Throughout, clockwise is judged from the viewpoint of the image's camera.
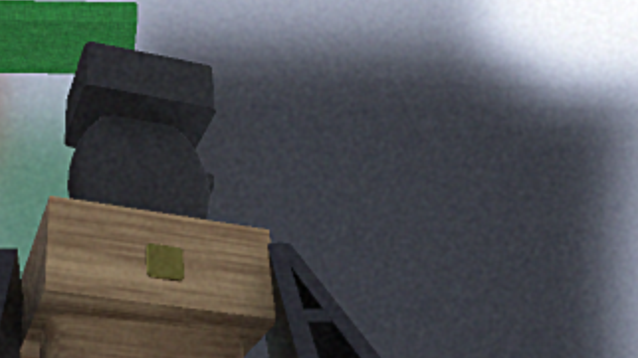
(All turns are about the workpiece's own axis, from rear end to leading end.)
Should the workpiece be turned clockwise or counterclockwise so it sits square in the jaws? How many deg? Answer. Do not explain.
Counterclockwise, 17°
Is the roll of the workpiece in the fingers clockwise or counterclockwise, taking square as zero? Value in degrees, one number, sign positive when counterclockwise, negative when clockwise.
-17
